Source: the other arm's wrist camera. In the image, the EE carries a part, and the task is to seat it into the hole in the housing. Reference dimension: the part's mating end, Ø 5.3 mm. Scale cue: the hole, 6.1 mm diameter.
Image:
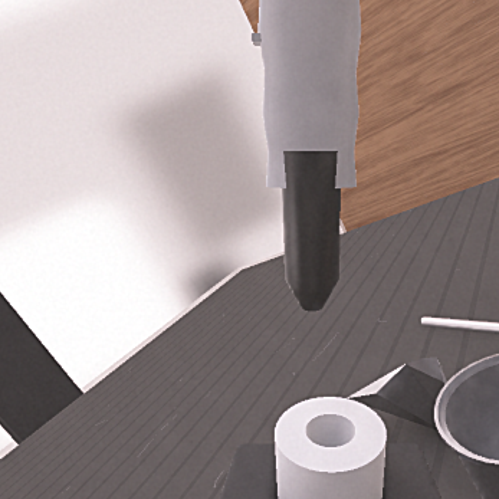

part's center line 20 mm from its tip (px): (310, 83)
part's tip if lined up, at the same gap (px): (331, 299)
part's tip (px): (312, 307)
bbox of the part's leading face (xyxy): [301, 302, 323, 311]
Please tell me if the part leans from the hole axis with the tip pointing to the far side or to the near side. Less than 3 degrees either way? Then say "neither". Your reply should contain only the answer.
neither
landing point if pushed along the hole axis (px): (313, 442)
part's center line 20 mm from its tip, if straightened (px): (310, 83)
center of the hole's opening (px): (330, 429)
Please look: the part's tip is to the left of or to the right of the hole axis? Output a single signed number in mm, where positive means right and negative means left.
-2.0
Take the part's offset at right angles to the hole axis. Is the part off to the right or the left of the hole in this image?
The left
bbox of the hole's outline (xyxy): [305, 414, 355, 447]
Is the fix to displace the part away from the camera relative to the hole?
Yes
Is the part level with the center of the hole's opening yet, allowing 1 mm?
no
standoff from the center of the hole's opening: 16.9 mm
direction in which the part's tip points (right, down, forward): [0.00, 0.93, 0.36]
